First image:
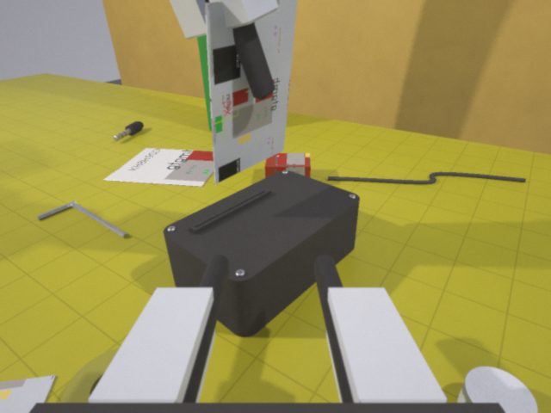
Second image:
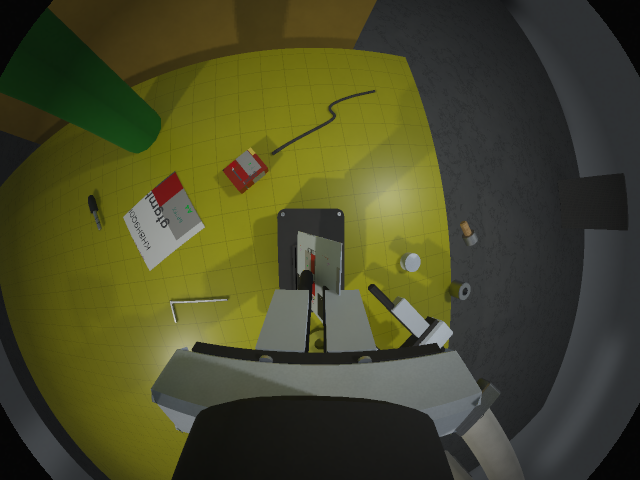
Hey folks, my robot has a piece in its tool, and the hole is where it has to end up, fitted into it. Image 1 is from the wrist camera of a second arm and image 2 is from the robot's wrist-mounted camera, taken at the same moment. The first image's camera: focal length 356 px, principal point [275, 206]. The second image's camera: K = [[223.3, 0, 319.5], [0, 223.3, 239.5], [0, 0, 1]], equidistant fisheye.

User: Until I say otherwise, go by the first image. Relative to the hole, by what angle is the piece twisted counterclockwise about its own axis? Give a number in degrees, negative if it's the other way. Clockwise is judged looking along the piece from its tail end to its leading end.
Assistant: -1

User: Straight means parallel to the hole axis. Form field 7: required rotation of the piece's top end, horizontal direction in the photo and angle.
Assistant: Left, 4°

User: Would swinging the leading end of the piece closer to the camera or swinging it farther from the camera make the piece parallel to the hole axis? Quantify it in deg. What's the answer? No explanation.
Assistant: closer, 10°

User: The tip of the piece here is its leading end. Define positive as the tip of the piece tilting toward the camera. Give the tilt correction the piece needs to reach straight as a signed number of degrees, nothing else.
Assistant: 10

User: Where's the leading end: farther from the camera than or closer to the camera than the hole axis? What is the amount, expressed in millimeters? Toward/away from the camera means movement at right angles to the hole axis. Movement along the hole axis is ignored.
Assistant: farther, 10.0 mm
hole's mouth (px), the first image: [233, 207]
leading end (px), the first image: [251, 166]
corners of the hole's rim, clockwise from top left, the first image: [196, 225], [263, 190], [265, 191], [197, 226]
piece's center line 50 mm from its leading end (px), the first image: [254, 80]
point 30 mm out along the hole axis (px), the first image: [228, 159]
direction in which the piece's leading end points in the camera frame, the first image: [-0.06, 0.77, 0.64]
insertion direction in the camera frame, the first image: [0.03, 0.86, 0.51]
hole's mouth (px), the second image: [296, 275]
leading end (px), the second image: [298, 262]
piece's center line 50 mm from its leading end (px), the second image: [316, 277]
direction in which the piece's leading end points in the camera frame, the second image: [-0.34, -0.11, 0.93]
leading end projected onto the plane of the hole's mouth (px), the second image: [296, 258]
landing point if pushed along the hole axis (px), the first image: [253, 197]
